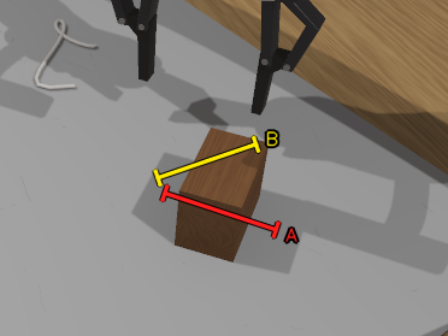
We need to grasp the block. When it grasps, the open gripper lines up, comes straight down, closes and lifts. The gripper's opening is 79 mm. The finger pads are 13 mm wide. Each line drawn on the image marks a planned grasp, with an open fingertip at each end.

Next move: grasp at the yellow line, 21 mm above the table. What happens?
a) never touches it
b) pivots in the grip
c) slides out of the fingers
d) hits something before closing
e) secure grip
c
